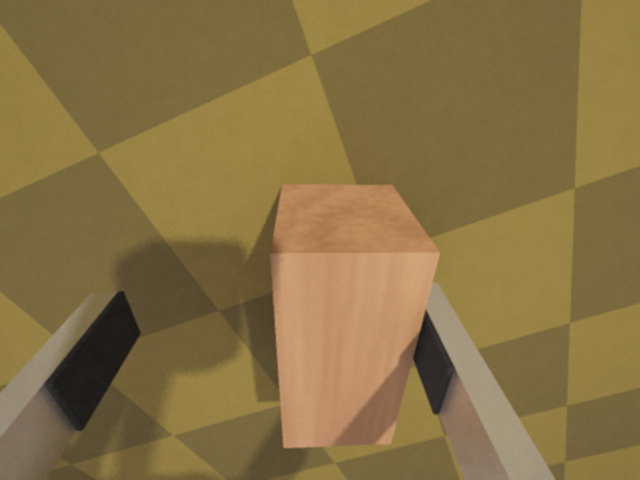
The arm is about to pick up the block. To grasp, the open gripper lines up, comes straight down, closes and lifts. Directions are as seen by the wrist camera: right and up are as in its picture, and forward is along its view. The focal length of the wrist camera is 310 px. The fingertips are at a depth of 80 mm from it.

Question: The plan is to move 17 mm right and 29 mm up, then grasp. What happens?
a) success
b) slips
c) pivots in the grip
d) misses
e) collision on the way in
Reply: a
